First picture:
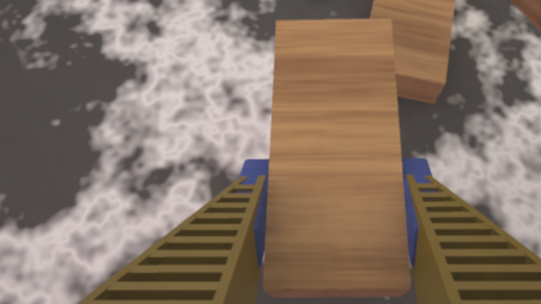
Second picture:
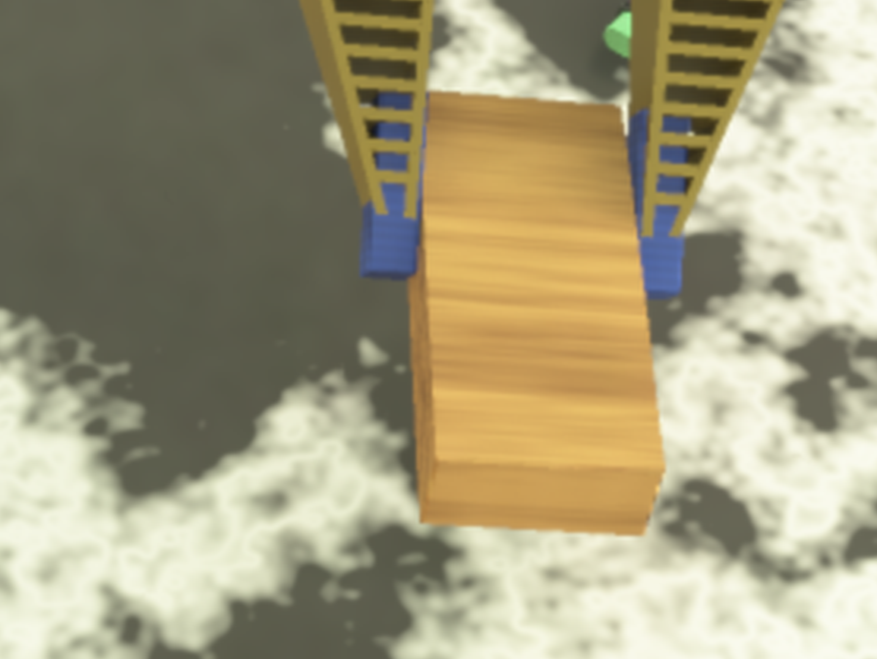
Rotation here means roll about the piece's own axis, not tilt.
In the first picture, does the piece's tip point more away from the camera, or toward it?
away

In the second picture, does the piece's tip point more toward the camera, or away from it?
toward
